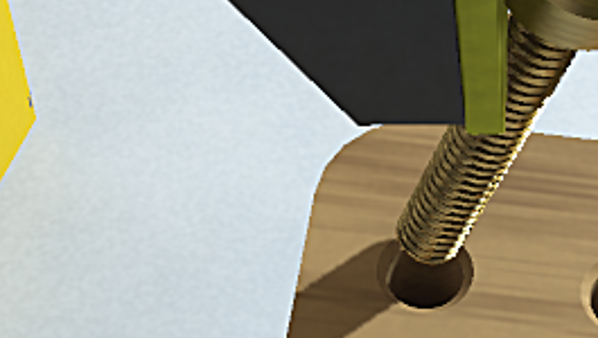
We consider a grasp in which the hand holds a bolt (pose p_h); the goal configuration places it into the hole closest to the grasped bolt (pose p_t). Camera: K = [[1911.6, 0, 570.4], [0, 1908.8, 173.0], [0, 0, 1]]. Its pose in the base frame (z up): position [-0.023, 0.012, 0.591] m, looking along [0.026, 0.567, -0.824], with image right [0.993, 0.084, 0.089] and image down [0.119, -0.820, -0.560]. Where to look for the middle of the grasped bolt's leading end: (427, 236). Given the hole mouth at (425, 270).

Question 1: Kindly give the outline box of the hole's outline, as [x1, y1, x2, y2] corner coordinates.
[386, 238, 463, 304]

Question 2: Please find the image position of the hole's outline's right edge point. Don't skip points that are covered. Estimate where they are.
(463, 272)

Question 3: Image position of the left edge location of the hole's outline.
(386, 268)

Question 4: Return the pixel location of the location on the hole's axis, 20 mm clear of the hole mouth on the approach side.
(433, 107)

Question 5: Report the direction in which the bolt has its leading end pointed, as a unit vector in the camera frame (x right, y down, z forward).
[-0.35, 0.54, 0.77]

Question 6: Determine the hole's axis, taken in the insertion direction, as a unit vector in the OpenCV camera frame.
[-0.09, 0.56, 0.82]

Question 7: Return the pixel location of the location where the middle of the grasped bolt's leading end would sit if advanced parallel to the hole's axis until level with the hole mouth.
(426, 249)

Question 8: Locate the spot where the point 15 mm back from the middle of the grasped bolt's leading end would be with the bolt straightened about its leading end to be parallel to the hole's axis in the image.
(433, 115)

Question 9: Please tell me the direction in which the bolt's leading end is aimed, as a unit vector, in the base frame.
[-0.26, -0.03, -0.96]

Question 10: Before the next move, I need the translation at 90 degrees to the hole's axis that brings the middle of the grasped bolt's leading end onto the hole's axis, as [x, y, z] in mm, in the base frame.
[0.1, -1.8, 0.0]

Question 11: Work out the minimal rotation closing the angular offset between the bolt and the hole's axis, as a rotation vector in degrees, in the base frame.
[2, -15, 0]

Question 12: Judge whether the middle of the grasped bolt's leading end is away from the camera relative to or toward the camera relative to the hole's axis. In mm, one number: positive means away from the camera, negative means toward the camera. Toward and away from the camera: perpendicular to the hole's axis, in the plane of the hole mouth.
2

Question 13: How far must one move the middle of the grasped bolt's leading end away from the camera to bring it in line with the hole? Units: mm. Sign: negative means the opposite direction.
-2

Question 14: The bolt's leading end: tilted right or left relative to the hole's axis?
Left

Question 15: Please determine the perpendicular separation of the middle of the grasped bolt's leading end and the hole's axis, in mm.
2 mm
